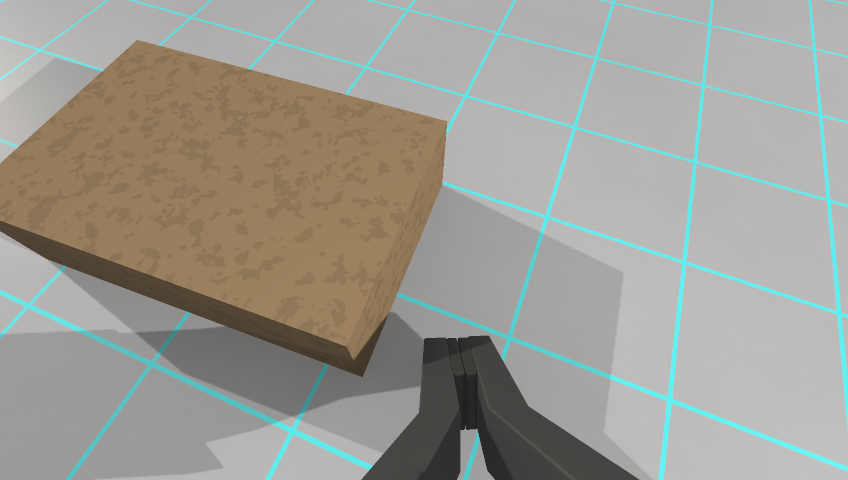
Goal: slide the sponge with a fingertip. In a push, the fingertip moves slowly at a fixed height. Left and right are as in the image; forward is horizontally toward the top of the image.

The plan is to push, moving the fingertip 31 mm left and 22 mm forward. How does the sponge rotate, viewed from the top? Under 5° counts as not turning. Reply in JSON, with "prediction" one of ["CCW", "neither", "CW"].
{"prediction": "neither"}

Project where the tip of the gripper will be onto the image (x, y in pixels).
(334, 274)

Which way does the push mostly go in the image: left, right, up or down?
left
